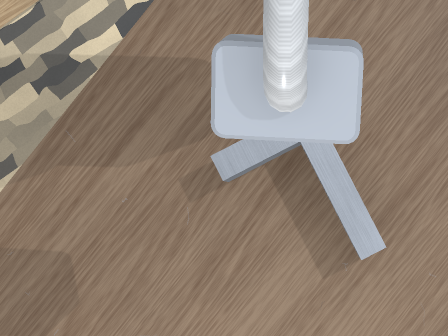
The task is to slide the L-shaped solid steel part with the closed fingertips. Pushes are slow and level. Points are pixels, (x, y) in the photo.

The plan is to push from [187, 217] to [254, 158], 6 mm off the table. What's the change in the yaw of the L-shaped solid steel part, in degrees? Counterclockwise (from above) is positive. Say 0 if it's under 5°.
-21
